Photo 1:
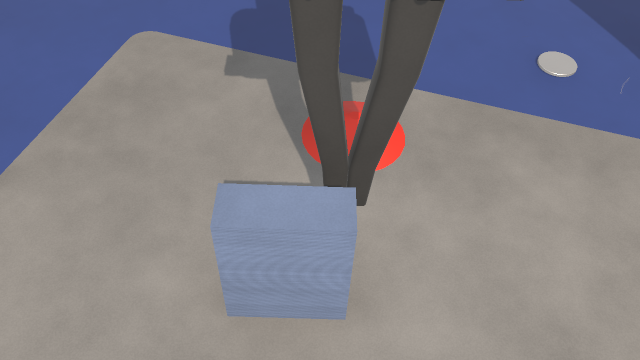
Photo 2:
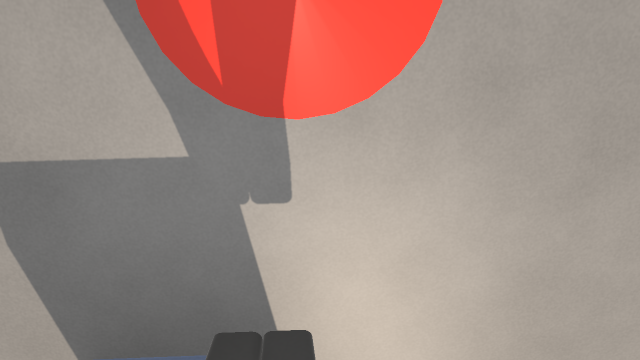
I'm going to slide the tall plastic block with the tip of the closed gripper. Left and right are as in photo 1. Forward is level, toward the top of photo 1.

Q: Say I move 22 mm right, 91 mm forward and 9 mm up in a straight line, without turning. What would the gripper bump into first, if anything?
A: Nothing
